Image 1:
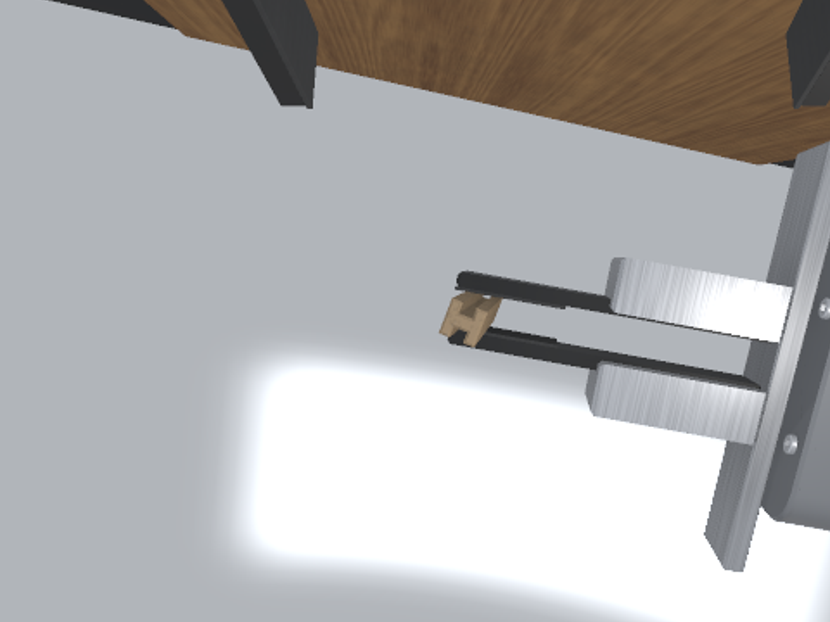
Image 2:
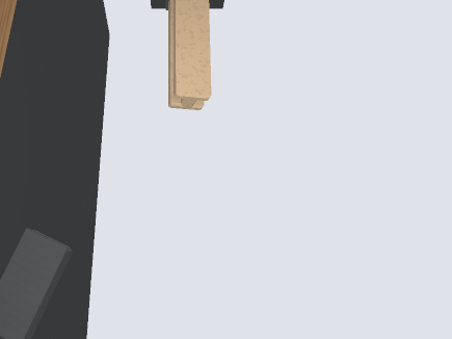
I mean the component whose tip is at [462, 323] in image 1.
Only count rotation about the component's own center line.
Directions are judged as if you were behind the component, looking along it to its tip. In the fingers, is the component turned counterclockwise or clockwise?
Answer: Counterclockwise
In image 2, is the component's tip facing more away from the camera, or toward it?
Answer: Toward
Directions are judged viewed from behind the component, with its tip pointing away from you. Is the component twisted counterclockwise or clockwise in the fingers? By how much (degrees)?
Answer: Counterclockwise, 12 deg
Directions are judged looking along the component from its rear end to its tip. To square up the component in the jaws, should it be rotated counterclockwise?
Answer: No
